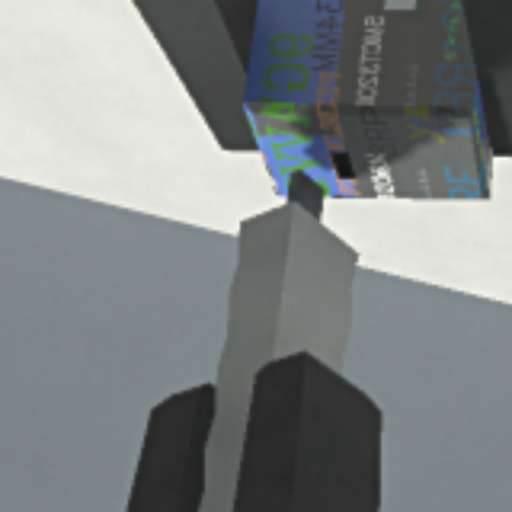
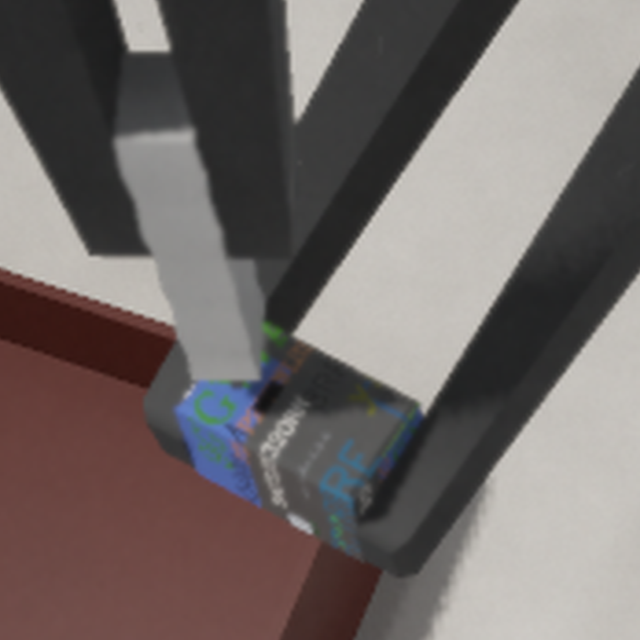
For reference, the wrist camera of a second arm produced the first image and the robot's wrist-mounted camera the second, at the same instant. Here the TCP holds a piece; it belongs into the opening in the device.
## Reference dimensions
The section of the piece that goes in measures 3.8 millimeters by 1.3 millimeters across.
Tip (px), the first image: (307, 180)
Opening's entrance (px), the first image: (342, 165)
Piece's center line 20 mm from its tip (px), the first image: (286, 345)
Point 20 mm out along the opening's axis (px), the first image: (323, 328)
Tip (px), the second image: (238, 374)
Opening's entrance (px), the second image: (267, 397)
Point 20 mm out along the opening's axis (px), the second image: (240, 296)
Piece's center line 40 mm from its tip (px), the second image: (170, 141)
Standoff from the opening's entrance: 2 mm
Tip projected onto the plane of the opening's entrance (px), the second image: (241, 384)
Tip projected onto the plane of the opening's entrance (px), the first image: (310, 164)
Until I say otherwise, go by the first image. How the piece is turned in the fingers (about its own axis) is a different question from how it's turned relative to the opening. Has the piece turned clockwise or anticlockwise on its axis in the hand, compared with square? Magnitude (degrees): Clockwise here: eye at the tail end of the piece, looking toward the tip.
0°
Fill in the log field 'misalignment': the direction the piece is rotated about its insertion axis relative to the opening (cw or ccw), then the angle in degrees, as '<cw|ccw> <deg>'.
ccw 30
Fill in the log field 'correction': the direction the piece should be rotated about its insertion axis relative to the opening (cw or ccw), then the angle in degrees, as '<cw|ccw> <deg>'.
cw 30
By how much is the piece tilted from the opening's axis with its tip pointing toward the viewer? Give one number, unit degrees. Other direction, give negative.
0
